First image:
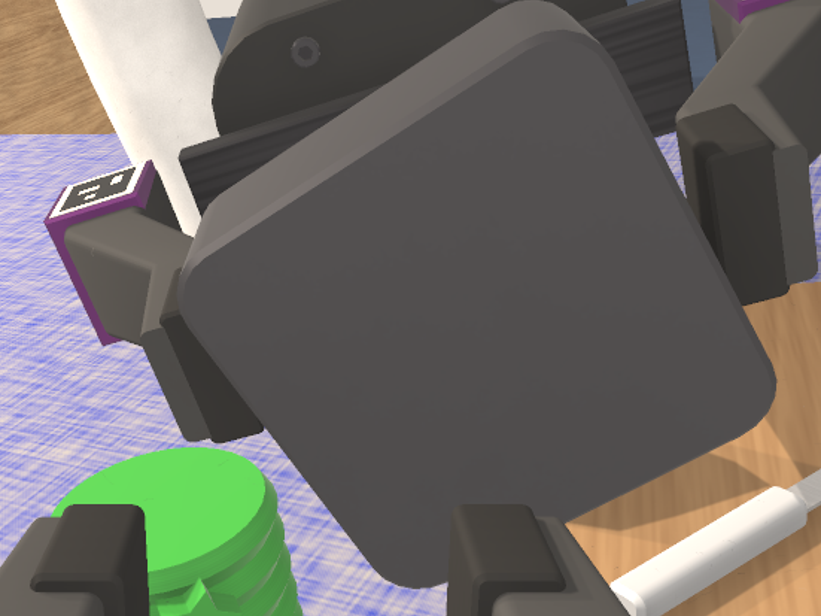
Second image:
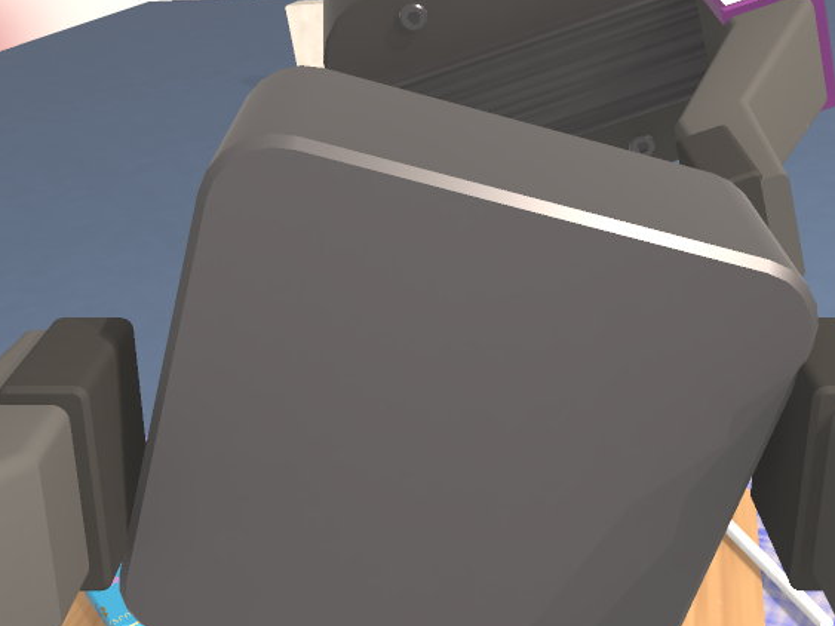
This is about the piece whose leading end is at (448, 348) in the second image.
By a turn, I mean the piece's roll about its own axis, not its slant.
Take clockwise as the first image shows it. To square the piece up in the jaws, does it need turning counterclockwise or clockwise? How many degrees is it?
clockwise, 16°

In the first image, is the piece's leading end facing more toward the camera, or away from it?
toward

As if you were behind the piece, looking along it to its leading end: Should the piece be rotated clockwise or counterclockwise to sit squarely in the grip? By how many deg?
counterclockwise, 16°

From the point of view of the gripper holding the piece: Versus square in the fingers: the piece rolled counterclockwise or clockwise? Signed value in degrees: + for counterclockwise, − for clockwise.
-16

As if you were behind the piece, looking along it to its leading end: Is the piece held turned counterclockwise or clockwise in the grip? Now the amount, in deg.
clockwise, 16°
